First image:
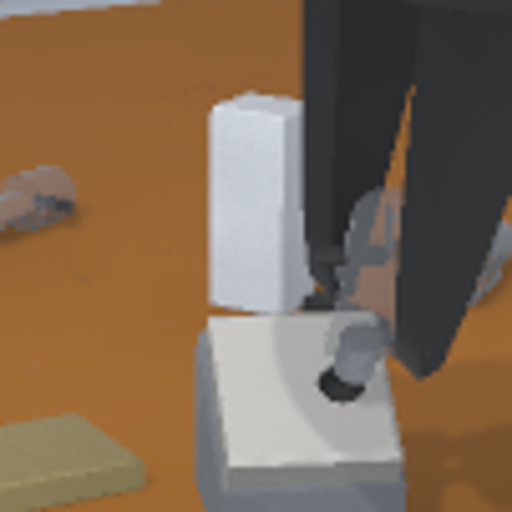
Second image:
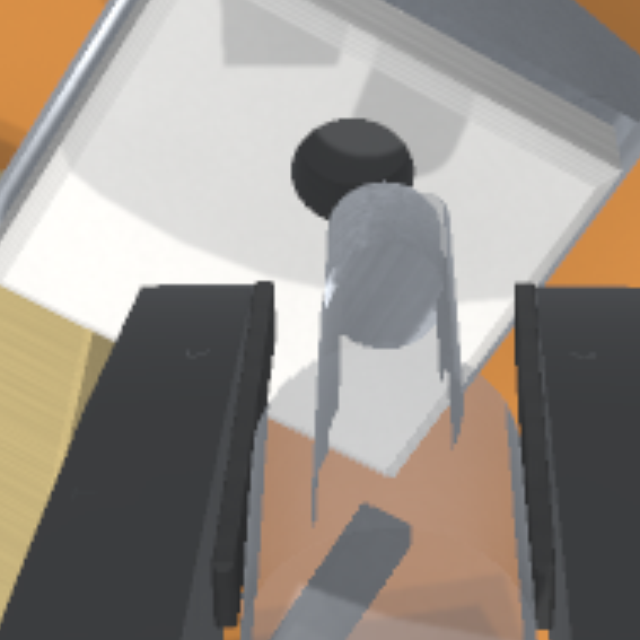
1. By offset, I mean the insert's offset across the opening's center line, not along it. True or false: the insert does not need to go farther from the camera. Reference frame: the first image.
False

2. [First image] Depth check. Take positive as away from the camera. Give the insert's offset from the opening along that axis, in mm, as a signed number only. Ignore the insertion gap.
-1.8

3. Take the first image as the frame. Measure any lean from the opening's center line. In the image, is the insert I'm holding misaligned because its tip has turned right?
No

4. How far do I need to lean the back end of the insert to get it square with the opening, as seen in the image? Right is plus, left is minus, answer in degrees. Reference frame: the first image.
-3°

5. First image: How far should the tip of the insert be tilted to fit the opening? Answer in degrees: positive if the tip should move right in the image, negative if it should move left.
+3°

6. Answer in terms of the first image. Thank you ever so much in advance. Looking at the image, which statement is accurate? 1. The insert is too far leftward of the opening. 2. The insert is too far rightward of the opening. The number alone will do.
2

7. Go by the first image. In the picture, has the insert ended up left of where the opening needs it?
No

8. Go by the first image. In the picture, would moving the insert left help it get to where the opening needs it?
Yes
